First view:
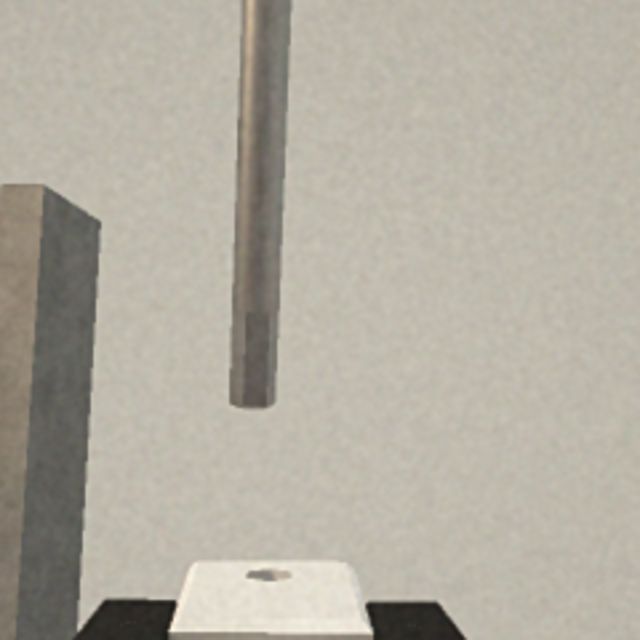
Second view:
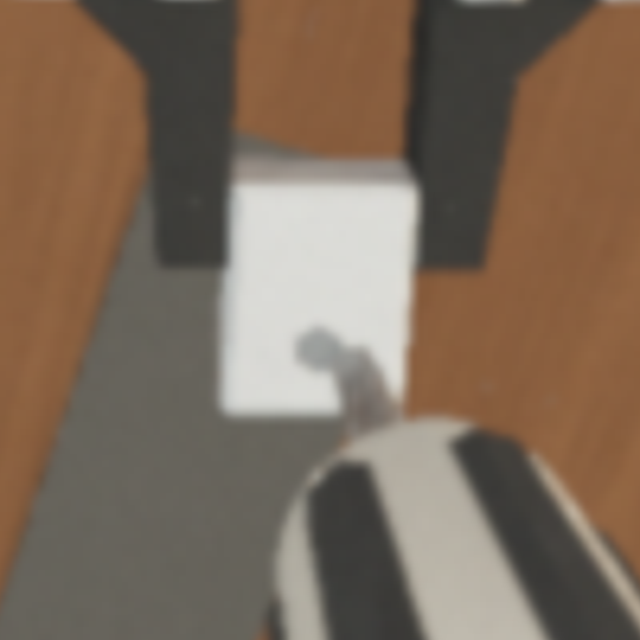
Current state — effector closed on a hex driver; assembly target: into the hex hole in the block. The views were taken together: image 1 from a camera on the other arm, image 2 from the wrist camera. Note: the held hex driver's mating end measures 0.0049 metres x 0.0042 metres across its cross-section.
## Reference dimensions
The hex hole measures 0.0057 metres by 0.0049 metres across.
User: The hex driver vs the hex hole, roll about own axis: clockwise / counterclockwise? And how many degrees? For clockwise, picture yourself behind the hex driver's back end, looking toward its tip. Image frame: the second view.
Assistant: Hard to tell from this view: somewhere between 34.0 deg clockwise and 0.0 deg. A closer look or another angle would help.
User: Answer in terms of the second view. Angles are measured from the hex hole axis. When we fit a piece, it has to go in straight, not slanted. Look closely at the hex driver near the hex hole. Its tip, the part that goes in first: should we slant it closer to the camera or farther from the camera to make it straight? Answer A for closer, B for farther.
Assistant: A
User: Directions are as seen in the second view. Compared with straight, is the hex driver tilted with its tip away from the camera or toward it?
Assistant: It's tilted with its tip away from the camera.
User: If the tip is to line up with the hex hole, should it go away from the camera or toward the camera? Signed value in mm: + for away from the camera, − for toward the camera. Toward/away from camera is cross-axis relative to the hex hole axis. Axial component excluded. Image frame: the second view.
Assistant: +3
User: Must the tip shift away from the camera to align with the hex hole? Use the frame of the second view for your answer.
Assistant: yes
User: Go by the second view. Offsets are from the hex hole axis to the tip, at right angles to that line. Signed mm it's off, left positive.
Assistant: -3 mm
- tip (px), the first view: (252, 405)
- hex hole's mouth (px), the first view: (269, 575)
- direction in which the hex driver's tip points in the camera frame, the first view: [-0.04, 0.98, 0.17]
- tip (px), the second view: (354, 366)
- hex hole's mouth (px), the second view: (317, 350)
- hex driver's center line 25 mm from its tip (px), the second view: (371, 413)
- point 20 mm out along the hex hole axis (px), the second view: (331, 404)
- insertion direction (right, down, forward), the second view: [0.05, -0.41, 0.91]
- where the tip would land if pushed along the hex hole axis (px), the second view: (339, 317)
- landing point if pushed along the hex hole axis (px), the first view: (250, 583)
